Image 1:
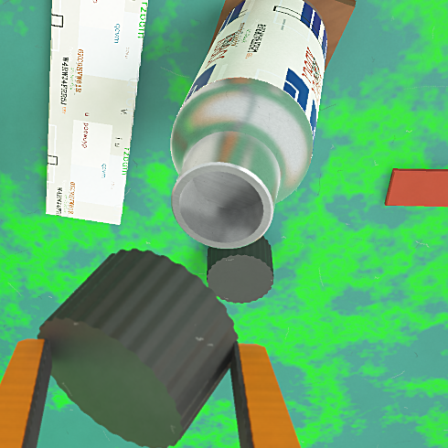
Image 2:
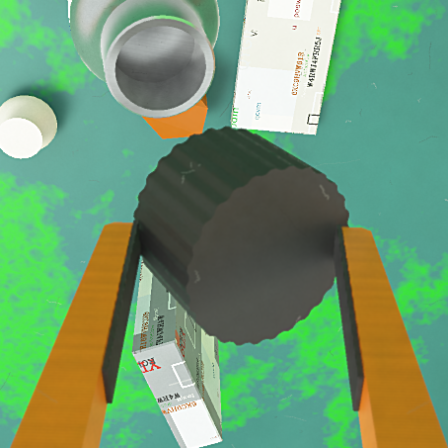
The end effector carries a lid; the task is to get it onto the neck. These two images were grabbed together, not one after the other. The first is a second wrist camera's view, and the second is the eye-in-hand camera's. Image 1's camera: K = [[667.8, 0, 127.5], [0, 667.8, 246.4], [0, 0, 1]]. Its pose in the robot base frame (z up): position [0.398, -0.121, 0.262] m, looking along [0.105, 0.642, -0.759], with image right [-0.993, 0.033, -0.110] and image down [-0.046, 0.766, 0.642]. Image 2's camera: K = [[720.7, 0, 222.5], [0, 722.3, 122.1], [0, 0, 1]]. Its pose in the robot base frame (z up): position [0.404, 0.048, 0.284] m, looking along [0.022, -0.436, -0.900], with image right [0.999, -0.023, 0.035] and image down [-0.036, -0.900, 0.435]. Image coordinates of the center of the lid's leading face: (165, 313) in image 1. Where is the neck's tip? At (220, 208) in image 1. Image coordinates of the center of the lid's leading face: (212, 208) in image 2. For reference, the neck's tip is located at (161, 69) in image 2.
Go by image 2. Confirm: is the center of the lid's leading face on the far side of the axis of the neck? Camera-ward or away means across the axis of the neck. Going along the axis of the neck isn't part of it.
yes
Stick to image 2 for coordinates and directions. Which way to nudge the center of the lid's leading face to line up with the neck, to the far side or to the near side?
near side
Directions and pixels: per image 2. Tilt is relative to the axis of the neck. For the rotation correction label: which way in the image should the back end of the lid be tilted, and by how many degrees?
Left, 20°
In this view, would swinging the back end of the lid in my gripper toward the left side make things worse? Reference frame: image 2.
No
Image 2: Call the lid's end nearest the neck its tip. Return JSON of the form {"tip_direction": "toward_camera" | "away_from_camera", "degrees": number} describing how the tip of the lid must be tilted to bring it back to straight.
{"tip_direction": "toward_camera", "degrees": 2}
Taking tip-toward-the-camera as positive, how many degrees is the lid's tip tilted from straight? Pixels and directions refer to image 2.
-2 degrees
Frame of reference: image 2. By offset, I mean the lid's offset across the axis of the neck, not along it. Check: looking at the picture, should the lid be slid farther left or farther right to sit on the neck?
Farther left
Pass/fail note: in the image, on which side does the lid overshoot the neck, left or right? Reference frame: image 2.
Right
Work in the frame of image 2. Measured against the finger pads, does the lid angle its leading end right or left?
left
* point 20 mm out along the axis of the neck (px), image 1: (206, 254)
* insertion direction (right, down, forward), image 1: [0.28, -0.59, 0.76]
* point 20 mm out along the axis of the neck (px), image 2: (173, 106)
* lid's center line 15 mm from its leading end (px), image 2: (256, 244)
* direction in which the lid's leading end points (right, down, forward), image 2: [-0.50, -0.31, 0.81]
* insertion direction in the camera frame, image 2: [-0.20, -0.46, 0.86]
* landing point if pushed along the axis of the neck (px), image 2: (174, 94)
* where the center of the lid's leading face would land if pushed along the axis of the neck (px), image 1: (211, 184)
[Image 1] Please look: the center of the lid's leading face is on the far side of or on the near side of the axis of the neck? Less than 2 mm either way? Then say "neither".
near side
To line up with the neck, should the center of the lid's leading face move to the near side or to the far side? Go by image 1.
far side
